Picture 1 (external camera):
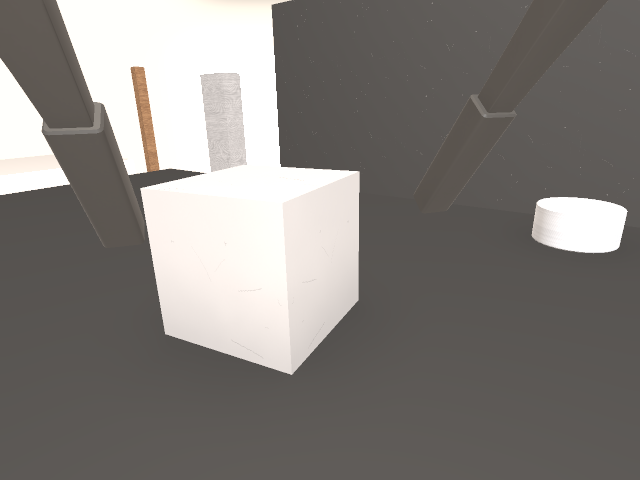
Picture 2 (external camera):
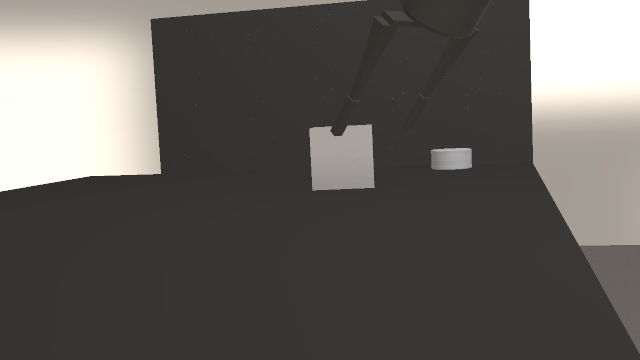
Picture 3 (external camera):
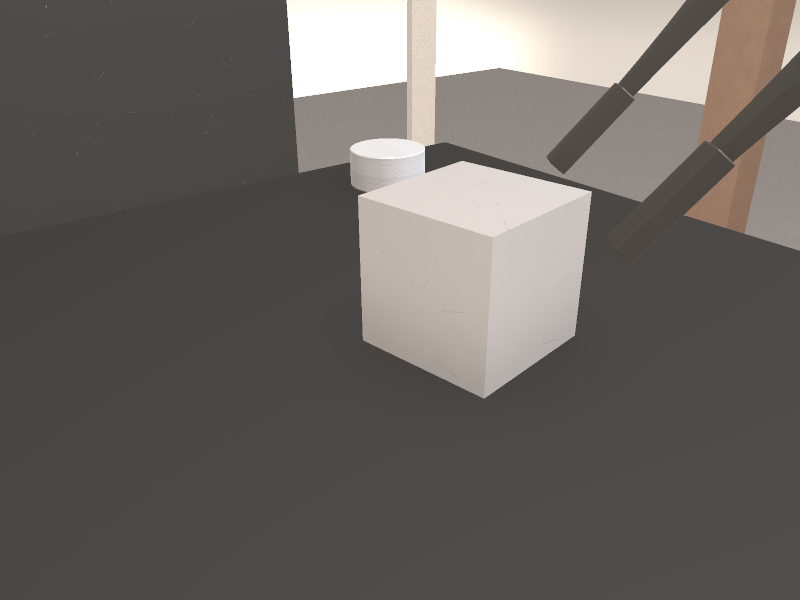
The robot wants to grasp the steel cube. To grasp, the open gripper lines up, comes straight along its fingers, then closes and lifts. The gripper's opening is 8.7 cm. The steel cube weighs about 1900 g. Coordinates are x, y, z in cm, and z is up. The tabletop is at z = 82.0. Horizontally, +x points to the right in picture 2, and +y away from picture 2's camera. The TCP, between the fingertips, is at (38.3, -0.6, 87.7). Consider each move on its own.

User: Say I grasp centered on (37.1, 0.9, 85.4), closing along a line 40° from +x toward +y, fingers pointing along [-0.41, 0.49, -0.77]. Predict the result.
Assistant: It slips out as the fingers close.

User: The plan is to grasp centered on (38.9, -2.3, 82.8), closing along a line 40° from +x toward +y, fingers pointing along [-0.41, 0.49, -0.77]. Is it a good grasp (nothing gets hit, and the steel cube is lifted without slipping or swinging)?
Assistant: No

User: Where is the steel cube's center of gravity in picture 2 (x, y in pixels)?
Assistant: (343, 156)
